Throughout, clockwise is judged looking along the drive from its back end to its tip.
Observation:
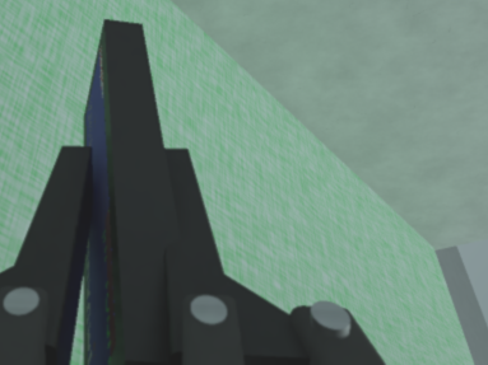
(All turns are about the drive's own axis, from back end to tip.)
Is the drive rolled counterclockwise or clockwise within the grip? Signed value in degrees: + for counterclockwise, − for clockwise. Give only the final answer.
-12
